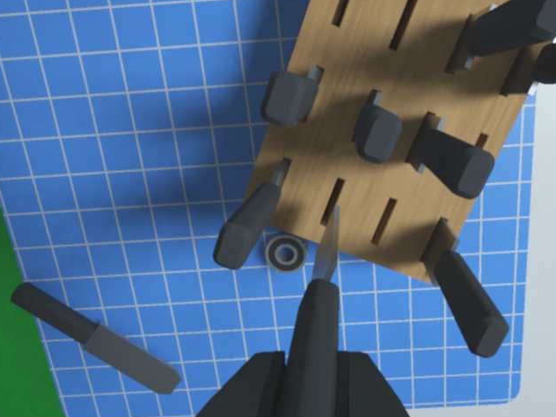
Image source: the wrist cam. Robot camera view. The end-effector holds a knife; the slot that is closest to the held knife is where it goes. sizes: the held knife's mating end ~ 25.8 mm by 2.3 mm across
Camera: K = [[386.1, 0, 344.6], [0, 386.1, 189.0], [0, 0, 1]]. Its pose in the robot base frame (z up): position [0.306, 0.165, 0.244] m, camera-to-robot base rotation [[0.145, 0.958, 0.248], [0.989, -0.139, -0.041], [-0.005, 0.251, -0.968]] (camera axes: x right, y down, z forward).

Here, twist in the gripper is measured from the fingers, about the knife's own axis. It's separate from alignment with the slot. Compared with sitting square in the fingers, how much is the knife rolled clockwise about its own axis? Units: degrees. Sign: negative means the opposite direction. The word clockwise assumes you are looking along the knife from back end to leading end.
21
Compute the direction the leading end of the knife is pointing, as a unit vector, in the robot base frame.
[0.00, -0.01, -1.00]
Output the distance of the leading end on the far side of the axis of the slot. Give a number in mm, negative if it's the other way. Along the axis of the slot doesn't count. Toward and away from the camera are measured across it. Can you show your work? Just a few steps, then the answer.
Leading end at [328, 223], slot at [331, 202]
Gap along the axis ≈ 18.0 mm
Pushed straight in, it lands at [330, 212]
Its miss has a component of 9.8 px away from the camera
Scale that way ≈ 1.8 px/mm
Offset = 9.8 / 1.8 = 5.4 mm
So: 5.4
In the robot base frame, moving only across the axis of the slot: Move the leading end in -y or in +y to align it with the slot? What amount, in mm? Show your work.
Move right ≈ 0.1 mm, along [0.28, 0.96, 0.00]
Move away from the camera ≈ -5.4 mm, along [0.96, -0.28, 0.00]
y: 0.1 × 0.96 + -5.4 × -0.28 = 1.6 mm
So: +y, 1.6 mm
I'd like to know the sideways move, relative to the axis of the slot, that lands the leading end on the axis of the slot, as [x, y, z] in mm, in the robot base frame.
[-5.2, 1.7, 0.0]
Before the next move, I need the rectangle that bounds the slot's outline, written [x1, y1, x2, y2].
[318, 177, 344, 227]
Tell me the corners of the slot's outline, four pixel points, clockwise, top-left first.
[337, 177], [344, 180], [326, 227], [318, 224]
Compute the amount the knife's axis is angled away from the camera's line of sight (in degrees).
19 deg
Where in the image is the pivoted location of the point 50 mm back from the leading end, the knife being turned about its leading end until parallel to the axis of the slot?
[322, 270]
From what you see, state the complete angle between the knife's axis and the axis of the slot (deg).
0 deg
